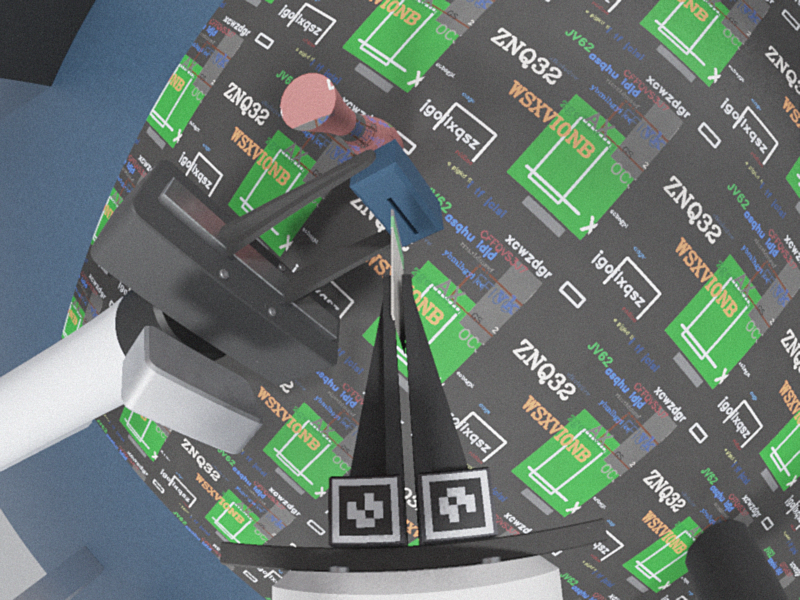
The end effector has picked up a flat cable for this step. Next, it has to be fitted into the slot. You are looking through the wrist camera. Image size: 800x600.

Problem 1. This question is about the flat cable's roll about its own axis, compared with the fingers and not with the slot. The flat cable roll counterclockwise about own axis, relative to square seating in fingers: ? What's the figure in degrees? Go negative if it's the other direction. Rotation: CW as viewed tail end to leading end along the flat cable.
8
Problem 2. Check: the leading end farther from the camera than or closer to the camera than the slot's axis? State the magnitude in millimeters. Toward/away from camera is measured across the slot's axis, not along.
closer, 4 mm
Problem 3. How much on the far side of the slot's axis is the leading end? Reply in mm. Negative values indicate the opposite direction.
-4
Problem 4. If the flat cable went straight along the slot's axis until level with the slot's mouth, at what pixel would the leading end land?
(396, 210)
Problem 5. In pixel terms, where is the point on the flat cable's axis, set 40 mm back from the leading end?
(398, 314)
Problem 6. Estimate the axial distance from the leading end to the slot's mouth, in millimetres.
13 mm
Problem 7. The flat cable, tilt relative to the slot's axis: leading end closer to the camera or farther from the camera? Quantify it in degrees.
0°
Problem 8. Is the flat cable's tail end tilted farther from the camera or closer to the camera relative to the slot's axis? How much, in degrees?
0°
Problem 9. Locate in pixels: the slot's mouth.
(403, 217)
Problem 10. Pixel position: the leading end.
(397, 231)
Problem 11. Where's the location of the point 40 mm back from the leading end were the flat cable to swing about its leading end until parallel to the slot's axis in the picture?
(398, 314)
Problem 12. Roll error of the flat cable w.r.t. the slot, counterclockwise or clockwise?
clockwise
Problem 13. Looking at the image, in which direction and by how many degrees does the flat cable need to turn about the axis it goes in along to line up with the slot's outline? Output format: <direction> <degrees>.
counterclockwise 22
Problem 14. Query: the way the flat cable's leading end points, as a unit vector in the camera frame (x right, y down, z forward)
[-0.02, -0.78, 0.63]
